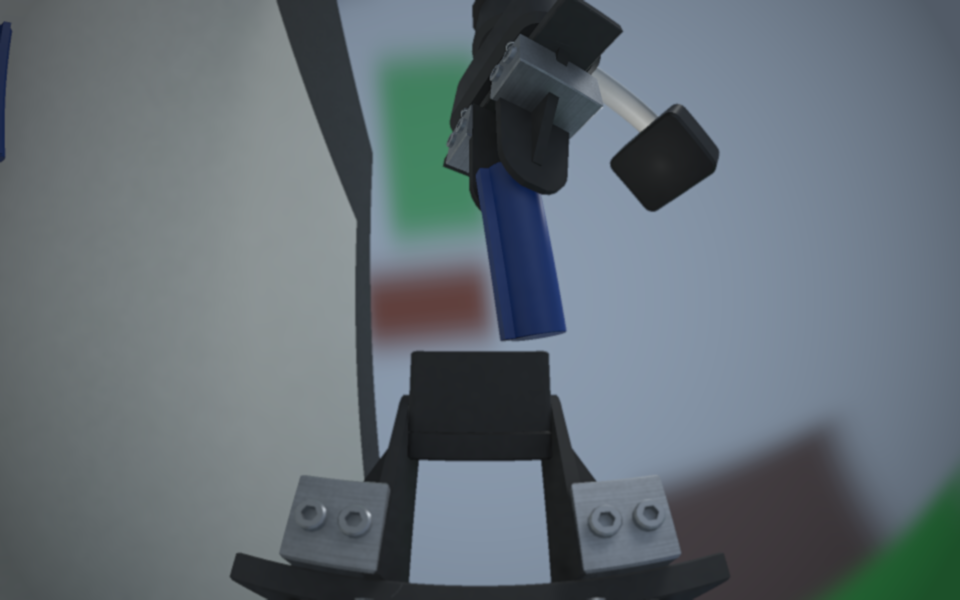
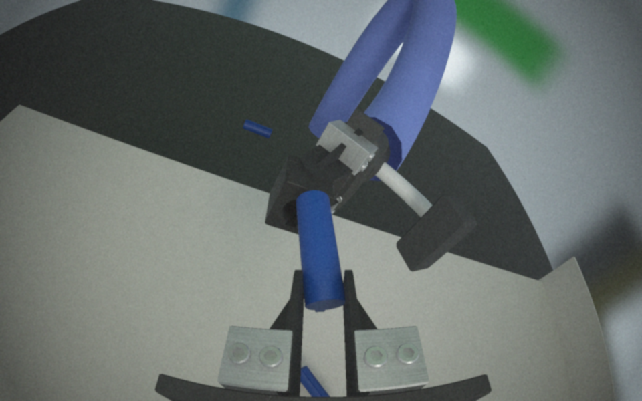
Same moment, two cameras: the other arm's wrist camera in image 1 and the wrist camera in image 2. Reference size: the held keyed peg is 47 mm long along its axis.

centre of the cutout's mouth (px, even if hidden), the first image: (479, 362)
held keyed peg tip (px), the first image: (538, 336)
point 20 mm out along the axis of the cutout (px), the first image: (479, 288)
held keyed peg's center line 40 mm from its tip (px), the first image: (514, 194)
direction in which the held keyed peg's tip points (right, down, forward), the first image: [0.13, 0.97, -0.19]
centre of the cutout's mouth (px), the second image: (298, 212)
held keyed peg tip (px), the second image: (312, 200)
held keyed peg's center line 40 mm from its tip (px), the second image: (323, 286)
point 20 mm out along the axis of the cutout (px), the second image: (297, 243)
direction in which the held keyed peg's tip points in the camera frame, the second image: [-0.11, -0.78, 0.61]
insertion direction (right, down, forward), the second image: [-0.04, -0.66, 0.75]
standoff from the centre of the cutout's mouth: 6 mm
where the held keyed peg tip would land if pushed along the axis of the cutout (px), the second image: (312, 191)
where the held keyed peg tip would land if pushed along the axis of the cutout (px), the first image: (539, 361)

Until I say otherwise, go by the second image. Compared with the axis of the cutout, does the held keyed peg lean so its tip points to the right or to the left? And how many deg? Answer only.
left, 5°

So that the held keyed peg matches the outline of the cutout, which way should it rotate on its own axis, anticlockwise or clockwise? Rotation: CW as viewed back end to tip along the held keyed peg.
clockwise

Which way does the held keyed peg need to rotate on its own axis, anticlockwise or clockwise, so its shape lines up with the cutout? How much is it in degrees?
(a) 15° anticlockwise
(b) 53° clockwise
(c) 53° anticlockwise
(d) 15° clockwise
d

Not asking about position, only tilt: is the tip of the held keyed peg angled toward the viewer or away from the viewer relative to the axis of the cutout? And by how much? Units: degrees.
toward, 11°

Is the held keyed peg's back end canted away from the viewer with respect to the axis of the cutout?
yes

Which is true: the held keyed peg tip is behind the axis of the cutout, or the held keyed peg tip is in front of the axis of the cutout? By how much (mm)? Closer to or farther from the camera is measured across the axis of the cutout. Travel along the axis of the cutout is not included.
in front, 13 mm

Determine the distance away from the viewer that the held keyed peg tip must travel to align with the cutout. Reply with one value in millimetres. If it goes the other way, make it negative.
13

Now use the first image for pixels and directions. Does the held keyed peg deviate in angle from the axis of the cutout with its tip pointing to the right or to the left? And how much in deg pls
right, 7°

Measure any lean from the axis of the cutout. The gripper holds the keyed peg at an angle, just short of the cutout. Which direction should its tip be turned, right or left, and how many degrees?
Left, 7 degrees
